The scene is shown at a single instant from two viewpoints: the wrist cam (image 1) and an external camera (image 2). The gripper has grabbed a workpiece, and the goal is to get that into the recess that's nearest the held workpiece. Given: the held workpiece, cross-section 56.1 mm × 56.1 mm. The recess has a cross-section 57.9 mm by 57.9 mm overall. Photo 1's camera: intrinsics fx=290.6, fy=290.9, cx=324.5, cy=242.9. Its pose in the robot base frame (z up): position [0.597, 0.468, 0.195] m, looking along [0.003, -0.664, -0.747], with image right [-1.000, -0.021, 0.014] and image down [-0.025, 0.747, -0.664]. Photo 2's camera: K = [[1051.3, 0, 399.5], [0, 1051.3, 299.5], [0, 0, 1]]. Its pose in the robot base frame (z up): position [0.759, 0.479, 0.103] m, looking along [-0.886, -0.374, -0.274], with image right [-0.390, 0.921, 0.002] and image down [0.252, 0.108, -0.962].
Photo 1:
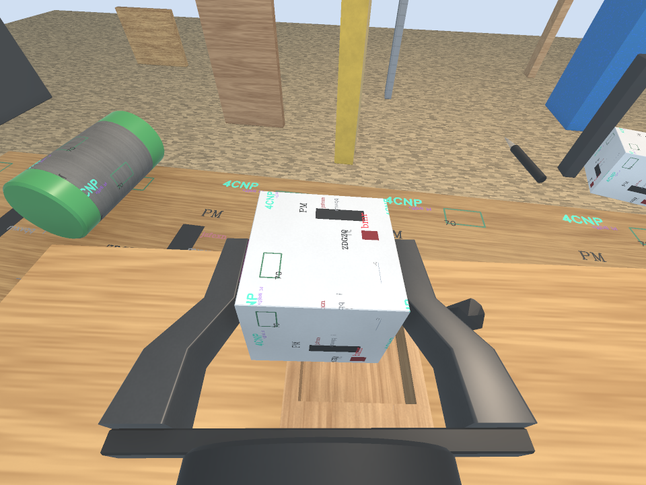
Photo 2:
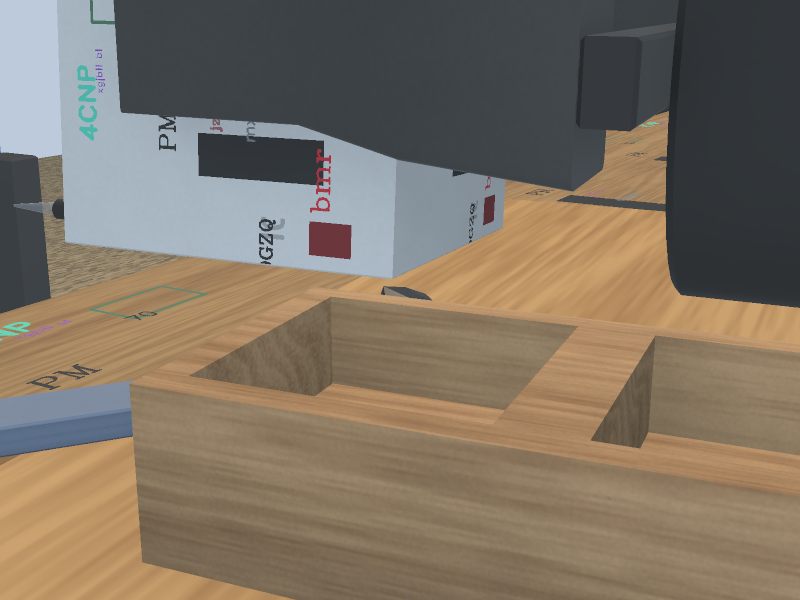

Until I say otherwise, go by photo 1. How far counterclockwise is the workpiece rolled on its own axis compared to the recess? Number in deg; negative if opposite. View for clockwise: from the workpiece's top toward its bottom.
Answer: 1
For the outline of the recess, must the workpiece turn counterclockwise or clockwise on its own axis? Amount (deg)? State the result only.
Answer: clockwise, 1°
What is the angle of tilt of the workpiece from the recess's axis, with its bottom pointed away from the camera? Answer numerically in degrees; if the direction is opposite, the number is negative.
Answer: 0
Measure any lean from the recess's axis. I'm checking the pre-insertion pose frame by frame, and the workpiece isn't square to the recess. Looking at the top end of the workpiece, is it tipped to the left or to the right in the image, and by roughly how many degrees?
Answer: To the right, about 4°
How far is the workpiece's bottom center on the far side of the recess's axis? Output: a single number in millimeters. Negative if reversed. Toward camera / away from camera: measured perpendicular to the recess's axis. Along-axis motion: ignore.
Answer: 7
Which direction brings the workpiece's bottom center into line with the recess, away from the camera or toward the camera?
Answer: toward
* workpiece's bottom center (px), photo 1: (316, 305)
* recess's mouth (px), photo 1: (354, 344)
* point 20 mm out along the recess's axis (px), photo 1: (358, 328)
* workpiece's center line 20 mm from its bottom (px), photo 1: (319, 283)
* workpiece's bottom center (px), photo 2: (302, 235)
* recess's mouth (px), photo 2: (397, 349)
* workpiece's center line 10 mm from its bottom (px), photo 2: (303, 177)
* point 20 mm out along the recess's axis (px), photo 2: (397, 249)
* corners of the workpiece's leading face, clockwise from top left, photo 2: (65, 243), (242, 205), (502, 228), (392, 279)
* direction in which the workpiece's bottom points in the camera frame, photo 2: [-0.03, 0.98, 0.22]
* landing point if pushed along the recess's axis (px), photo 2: (306, 377)
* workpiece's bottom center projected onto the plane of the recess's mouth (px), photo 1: (316, 328)
